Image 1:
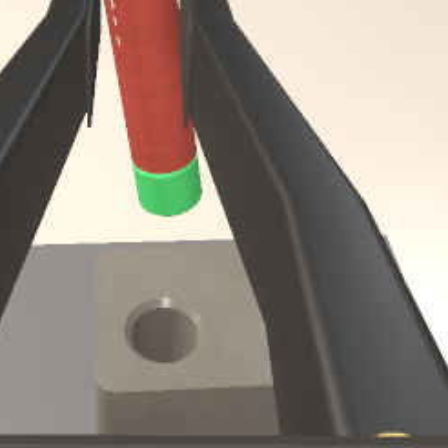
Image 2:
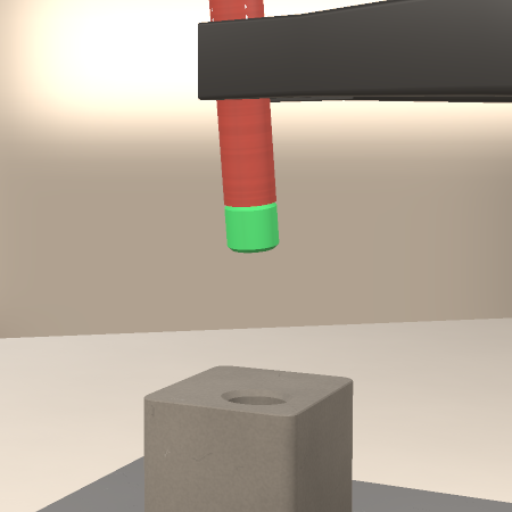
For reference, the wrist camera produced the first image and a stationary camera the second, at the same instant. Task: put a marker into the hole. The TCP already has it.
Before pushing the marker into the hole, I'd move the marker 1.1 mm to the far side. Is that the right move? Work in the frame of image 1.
No. That move goes the wrong way. Swing the marker's rear end 9 deg right, pivoting on its leading end. Shift the marker 1.1 mm to the near side. Then push it straight in.
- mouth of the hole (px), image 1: (164, 329)
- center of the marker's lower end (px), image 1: (170, 197)
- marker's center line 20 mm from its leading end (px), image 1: (158, 115)
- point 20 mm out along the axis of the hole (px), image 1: (168, 262)
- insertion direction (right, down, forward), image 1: [-0.04, 0.87, 0.49]
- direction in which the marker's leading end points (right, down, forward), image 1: [0.12, 0.87, 0.48]
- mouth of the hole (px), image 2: (257, 396)
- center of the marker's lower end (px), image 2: (253, 247)
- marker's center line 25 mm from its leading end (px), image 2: (246, 145)
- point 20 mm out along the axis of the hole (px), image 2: (257, 315)
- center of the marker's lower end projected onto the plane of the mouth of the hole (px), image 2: (252, 396)
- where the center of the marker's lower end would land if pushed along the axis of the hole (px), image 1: (164, 325)
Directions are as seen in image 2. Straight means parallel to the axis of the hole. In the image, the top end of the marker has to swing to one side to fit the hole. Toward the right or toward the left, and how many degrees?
Toward the right, 4°
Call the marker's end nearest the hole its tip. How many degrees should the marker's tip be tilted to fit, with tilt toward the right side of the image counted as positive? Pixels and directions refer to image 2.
-4°
